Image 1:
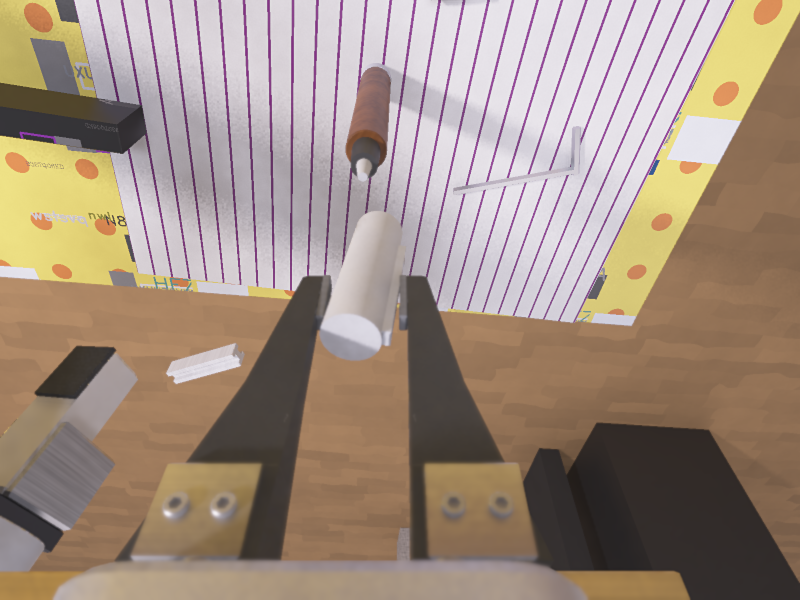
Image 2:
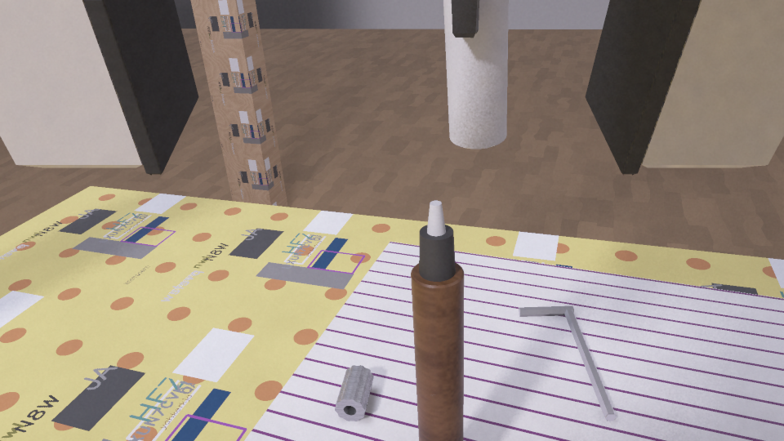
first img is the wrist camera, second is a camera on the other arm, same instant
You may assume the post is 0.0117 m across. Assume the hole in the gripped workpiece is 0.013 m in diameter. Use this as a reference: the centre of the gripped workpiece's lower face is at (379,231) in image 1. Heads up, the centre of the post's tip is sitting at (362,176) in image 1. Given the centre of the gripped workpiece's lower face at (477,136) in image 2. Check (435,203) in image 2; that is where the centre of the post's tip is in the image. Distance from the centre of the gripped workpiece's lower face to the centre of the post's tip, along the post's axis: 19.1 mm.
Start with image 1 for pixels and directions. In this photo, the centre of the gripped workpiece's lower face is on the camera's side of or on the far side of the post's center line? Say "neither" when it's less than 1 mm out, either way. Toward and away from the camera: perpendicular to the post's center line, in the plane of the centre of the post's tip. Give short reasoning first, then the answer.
Image 1: leading end at (379,231), post at (362,176)
Image 2: leading end at (477,136), post at (435,203)
Let g be the gap along the axis, d the offset away from image 1's camera, and s the offset to the right in image 1
s ≈ 7.9 mm
In image 1 it looks 17.5 mm out along the axis: 0.42 g + 0.91 d - 0.05 s = 17.5
In image 2 it looks 19.1 mm out along the axis: 0.89 g - 0.13 d + 0.43 s = 19.1
Solving: g = 19.2 mm, d = 10.8 mm
So: Far side
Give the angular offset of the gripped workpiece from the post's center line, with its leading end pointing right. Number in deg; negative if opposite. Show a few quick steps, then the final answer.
Leading end at (379,231)
50 mm back along its center line: (354,323)
If it were straight, that would be at (373,326)
The difference has a component of 19.0 px left
At about 3.68 px/mm, that's 19.0 / 3.68 = 5.2 mm
Its back end leans asin(5.2 / 50) = 6° that way, so its leading end points right
So: +6
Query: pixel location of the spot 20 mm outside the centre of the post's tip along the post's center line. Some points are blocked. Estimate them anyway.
(359,202)
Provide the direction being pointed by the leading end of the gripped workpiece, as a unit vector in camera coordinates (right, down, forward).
[0.10, -0.61, 0.79]
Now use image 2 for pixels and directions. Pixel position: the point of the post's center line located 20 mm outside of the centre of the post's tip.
(434,140)
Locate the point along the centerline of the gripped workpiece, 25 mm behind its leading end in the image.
(476,51)
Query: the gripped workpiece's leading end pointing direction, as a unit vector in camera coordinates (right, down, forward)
[0.10, 0.83, 0.55]
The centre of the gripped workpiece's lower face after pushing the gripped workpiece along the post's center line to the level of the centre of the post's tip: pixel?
(477,195)
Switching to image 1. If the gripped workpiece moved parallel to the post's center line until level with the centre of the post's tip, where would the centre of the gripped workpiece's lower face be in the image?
(381,205)
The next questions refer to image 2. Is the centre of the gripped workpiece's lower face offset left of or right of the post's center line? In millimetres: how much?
Right, 12.5 mm
